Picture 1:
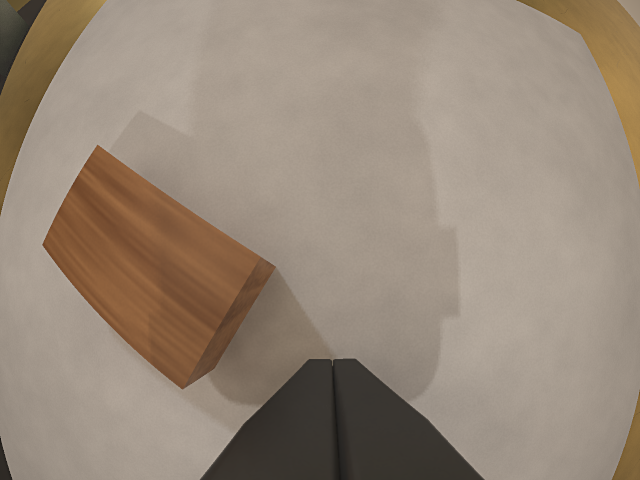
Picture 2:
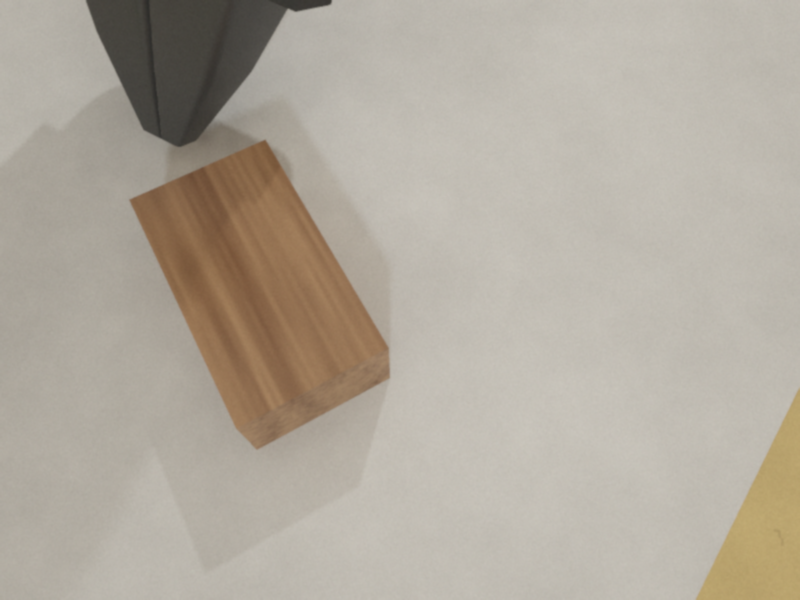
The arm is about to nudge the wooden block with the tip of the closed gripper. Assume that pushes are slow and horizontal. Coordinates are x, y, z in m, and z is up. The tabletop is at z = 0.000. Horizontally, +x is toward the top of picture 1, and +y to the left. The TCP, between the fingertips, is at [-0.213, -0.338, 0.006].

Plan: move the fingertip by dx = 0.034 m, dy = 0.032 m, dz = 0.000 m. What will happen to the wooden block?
It slides, and turns counterclockwise by about 5° (seen from above).
